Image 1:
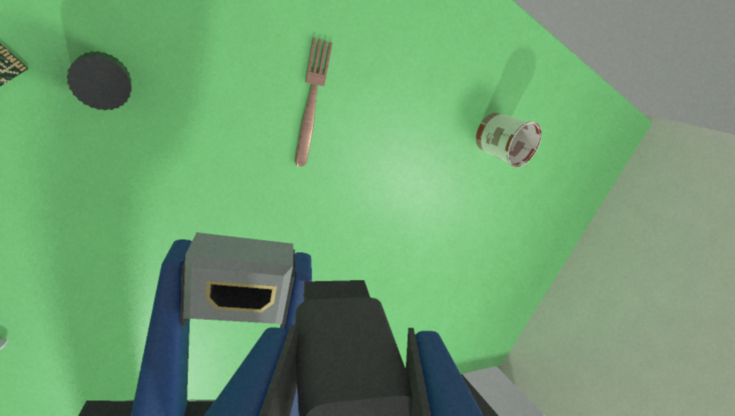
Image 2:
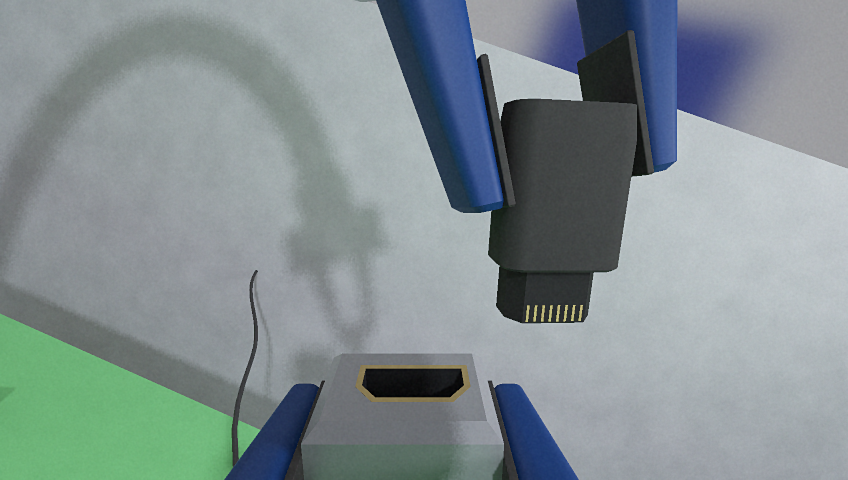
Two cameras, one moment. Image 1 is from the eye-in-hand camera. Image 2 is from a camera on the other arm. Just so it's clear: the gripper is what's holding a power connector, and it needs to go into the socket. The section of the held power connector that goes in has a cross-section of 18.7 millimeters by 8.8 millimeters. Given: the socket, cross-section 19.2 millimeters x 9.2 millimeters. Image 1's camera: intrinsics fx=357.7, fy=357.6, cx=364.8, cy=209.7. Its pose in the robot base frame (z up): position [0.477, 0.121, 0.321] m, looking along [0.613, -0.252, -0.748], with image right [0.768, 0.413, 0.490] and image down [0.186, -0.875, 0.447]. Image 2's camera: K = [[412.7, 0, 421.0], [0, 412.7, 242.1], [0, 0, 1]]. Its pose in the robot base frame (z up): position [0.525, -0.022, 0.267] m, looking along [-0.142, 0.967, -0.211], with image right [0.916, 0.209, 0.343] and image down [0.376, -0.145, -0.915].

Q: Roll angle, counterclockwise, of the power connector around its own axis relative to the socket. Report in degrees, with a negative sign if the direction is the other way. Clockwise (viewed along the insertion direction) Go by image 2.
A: +7
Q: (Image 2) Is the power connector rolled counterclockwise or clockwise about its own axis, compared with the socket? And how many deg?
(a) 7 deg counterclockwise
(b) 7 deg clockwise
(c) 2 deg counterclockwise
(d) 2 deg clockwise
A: a
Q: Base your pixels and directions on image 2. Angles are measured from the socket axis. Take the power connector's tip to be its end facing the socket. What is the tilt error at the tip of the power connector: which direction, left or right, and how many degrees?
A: Left, 2°
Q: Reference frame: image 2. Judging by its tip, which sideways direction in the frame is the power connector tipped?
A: Left
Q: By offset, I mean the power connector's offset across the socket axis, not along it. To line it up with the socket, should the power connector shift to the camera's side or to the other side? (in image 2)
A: the camera's side
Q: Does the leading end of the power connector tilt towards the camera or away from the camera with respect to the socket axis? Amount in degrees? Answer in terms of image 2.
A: towards, 3 deg
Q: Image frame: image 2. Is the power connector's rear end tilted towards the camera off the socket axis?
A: no
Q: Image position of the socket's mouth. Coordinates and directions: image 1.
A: (241, 297)
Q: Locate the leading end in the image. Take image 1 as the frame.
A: (333, 291)
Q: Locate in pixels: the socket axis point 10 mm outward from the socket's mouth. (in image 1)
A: (236, 319)
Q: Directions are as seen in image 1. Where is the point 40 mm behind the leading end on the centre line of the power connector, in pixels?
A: (357, 409)
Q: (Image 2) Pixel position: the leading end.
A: (544, 314)
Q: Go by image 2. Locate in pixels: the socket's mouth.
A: (413, 382)
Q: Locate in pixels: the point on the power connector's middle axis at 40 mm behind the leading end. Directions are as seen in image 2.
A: (566, 119)
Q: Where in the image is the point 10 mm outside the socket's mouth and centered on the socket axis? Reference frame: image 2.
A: (412, 334)
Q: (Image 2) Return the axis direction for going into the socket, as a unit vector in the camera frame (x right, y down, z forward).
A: [0.00, 0.96, 0.27]
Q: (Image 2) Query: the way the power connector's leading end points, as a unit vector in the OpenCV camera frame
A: [-0.04, 0.97, 0.23]
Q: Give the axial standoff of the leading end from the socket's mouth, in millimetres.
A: 8.1 mm
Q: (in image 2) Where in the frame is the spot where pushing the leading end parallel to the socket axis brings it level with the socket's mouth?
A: (541, 348)
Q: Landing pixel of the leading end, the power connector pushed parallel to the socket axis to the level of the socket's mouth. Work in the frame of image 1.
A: (331, 275)
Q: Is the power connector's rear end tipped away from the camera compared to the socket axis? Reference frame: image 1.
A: no
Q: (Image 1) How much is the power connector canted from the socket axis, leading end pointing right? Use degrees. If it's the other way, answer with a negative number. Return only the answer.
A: -2
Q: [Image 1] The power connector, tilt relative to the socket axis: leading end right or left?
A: left
